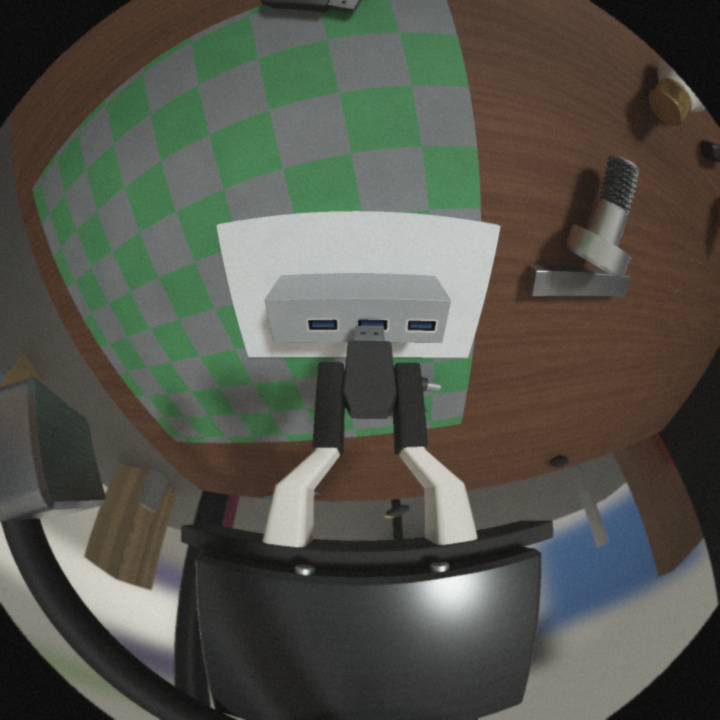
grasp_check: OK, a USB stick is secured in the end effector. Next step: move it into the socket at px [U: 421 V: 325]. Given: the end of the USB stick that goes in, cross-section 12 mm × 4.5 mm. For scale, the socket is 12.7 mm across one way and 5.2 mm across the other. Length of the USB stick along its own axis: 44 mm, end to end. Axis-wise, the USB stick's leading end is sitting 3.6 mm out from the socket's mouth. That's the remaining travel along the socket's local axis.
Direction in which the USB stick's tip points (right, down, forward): [0.03, -0.67, 0.74]
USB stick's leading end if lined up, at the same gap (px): x=423, y=330
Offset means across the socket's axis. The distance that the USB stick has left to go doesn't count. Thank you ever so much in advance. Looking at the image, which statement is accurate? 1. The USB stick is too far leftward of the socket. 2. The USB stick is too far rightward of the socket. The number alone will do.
1
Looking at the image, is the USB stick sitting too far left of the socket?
Yes
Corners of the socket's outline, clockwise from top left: x=408, y=320, x=436, y=321, x=434, y=331, x=407, y=330
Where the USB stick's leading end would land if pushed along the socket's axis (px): x=369, y=325
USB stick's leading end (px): x=369, y=330
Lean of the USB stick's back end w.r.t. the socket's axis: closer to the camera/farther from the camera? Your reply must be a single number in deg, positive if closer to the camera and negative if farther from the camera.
-1
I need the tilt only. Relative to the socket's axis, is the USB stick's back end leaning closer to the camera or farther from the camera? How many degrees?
Farther, 1°
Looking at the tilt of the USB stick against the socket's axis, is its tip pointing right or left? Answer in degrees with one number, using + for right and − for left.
2
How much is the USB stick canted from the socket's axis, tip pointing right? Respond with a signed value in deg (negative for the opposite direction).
2
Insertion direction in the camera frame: [0.00, -0.65, 0.76]
